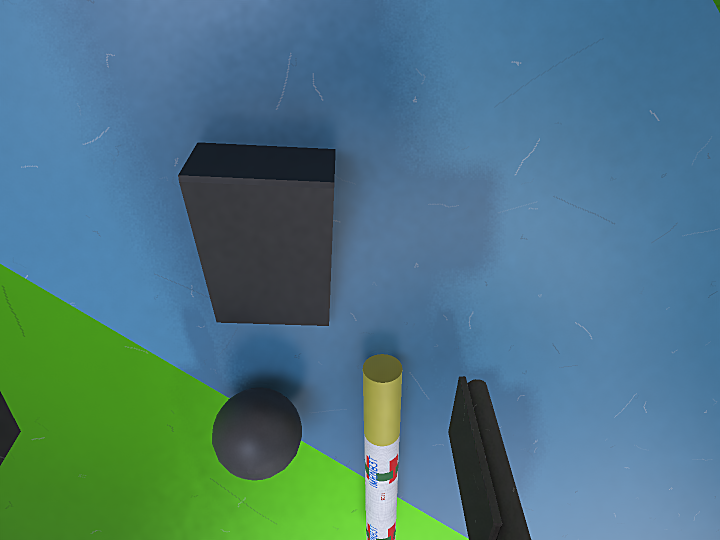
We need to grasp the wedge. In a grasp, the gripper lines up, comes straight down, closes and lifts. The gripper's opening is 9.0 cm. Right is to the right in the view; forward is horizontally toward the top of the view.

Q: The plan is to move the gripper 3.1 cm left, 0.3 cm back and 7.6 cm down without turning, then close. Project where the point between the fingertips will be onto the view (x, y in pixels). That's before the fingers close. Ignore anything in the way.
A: [179, 228]

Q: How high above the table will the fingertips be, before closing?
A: 1.4 cm

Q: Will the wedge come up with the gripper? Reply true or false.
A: false

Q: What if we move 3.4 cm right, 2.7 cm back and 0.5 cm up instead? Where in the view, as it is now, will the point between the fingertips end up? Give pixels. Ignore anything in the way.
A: [396, 496]
